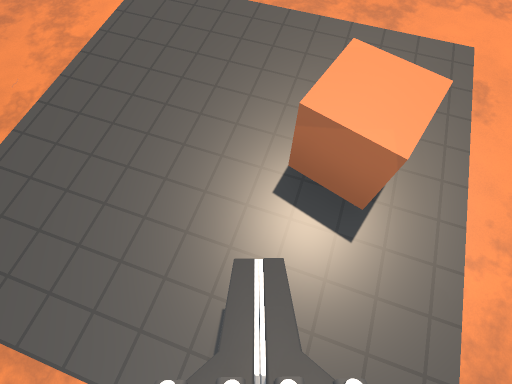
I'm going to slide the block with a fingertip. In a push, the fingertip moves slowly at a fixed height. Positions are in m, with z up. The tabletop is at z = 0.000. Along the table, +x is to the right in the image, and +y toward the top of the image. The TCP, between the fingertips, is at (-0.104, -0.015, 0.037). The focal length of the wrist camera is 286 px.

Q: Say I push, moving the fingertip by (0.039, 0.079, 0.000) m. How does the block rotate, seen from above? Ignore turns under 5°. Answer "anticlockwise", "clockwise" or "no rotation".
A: clockwise

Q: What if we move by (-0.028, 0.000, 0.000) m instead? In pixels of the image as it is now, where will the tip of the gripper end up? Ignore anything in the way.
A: (187, 270)

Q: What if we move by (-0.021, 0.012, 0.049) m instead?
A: (172, 186)

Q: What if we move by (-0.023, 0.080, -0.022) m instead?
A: (217, 134)

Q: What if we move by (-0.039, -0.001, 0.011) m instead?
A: (147, 268)
